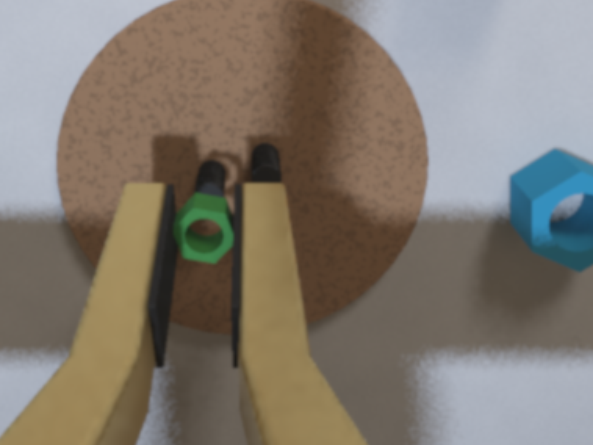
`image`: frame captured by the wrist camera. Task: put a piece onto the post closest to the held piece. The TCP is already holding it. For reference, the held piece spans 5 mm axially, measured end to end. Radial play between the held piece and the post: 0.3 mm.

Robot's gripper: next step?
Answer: It's lined up and straight, so push it straight on.
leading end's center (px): [206, 218]
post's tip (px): [208, 197]
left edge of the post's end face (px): [193, 196]
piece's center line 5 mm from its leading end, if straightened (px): [204, 235]
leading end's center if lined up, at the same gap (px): [206, 219]
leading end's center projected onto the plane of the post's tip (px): [209, 196]
